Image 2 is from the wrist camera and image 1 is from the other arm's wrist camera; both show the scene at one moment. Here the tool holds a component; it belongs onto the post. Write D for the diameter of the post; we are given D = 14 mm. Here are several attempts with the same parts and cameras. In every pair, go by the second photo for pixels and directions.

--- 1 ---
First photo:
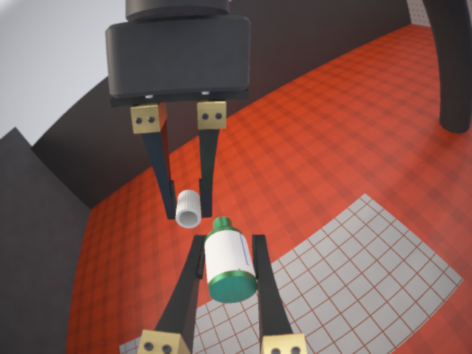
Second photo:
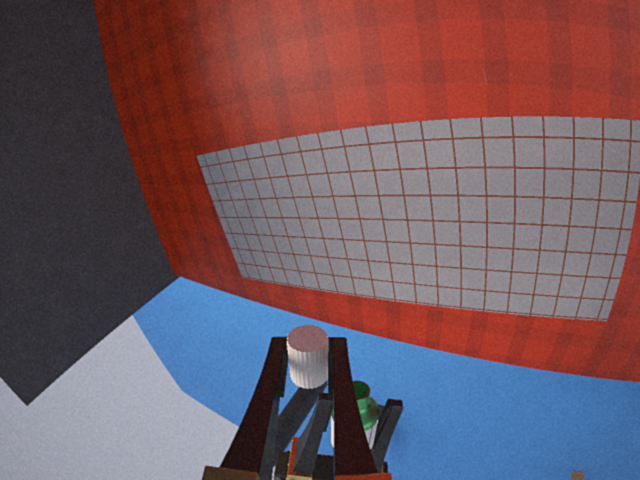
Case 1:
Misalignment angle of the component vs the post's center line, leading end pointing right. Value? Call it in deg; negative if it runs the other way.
-0.4
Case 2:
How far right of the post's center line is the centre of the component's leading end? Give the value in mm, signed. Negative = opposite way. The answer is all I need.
-25
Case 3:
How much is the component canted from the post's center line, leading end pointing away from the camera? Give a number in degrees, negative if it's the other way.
0.2
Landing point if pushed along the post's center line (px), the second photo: (310,387)

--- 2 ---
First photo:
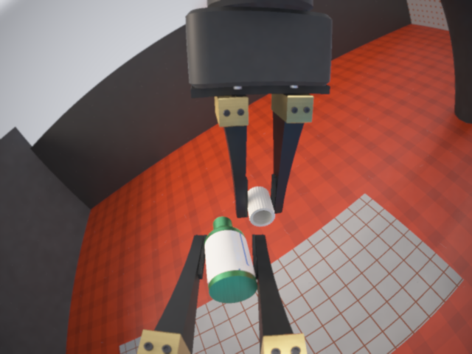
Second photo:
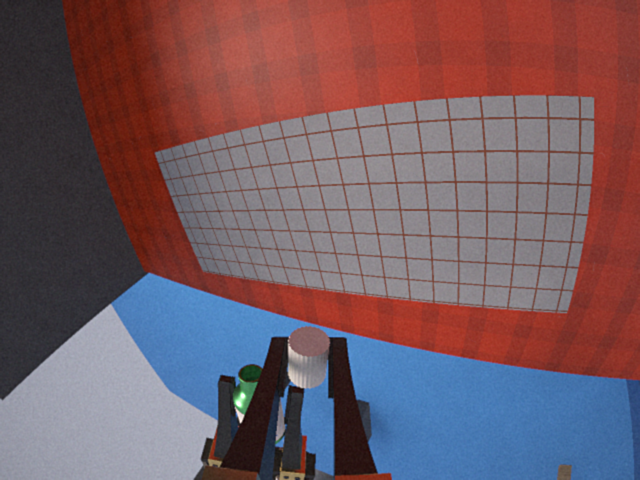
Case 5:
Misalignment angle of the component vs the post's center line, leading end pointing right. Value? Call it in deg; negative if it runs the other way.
-3.1
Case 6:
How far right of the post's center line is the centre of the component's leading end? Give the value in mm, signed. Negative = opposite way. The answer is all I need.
29
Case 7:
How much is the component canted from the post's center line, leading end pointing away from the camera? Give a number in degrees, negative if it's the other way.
5.7
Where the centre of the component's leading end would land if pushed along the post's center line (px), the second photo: (307,375)

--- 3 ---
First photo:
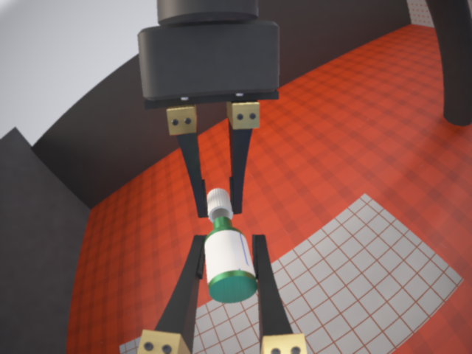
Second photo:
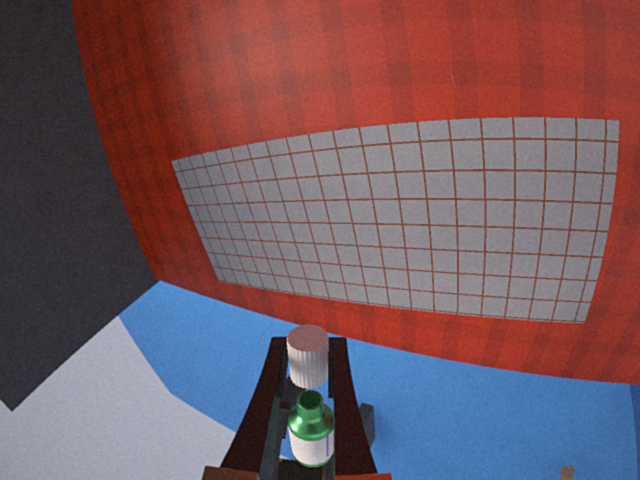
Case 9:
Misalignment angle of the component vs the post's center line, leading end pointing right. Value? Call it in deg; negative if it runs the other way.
0.0
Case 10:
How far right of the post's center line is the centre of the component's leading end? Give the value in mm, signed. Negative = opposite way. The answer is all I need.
0
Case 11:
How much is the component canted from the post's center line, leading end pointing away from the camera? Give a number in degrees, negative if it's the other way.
-0.6
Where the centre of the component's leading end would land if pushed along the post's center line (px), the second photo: (310,392)

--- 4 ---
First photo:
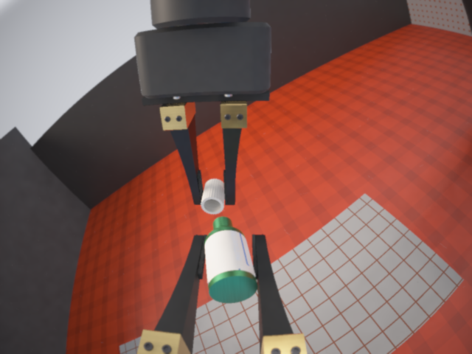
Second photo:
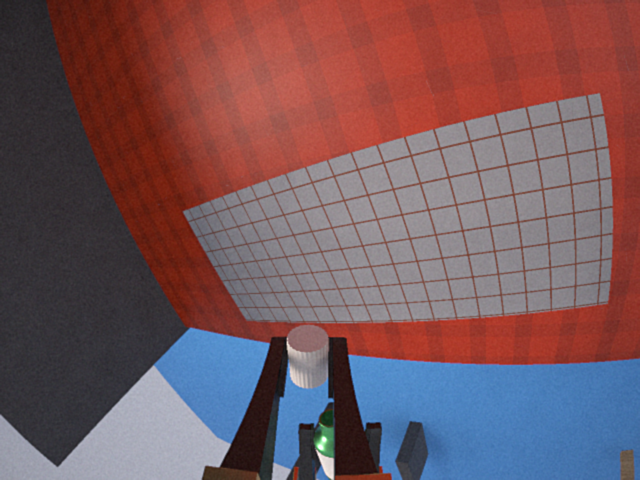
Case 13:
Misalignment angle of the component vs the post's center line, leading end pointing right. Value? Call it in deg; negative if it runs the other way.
-8.5
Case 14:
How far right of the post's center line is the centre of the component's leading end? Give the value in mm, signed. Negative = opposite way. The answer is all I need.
-4
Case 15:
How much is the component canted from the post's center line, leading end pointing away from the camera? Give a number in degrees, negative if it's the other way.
7.3
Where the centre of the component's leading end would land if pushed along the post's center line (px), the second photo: (320,411)
